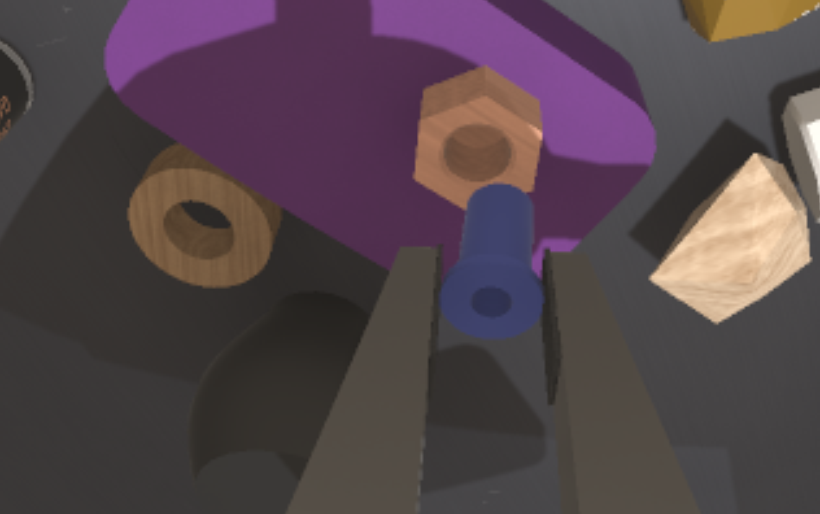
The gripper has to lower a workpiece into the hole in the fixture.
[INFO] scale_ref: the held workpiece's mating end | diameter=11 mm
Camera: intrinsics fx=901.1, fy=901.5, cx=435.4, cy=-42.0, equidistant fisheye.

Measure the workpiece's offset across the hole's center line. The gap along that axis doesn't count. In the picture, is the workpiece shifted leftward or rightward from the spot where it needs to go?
It's shifted rightward.
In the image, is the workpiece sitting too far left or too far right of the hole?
Right
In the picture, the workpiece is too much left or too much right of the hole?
Too much right
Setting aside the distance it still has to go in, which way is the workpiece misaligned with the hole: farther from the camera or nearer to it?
Farther
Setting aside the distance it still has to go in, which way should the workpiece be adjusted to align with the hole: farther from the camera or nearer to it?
Nearer
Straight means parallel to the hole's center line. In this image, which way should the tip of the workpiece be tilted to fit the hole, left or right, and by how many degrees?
Left, 4 degrees
